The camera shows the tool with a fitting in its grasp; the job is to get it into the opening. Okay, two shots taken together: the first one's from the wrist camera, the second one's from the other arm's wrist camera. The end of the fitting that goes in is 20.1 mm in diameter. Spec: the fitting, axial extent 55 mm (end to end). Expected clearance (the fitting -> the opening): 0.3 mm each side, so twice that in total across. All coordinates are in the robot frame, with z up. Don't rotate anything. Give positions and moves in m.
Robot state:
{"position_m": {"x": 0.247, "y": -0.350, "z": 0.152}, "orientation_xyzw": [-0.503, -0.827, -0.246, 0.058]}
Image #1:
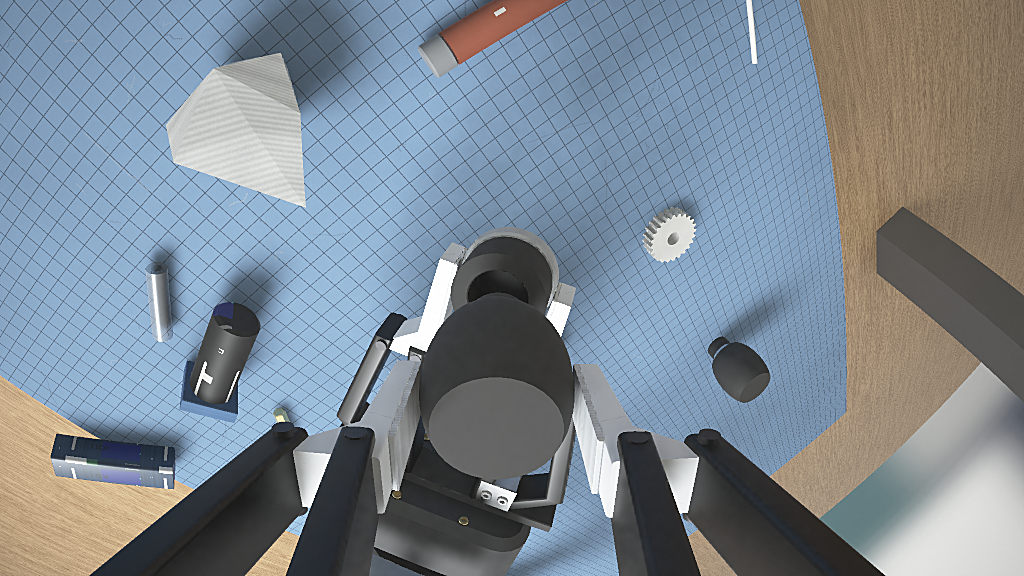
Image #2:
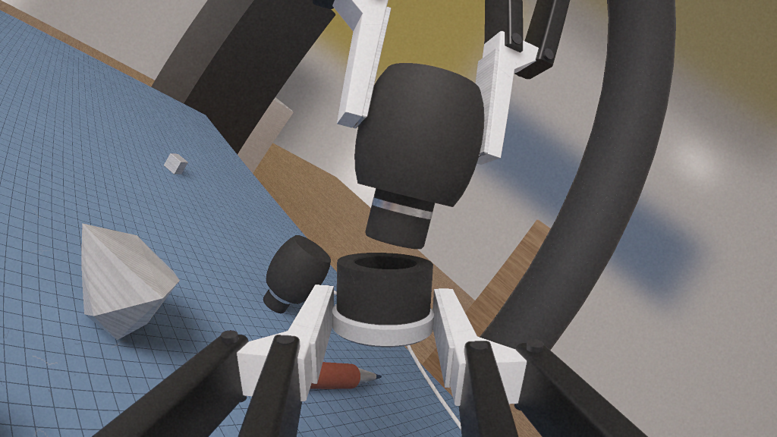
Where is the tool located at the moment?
{"x": 0.247, "y": -0.350, "z": 0.152}
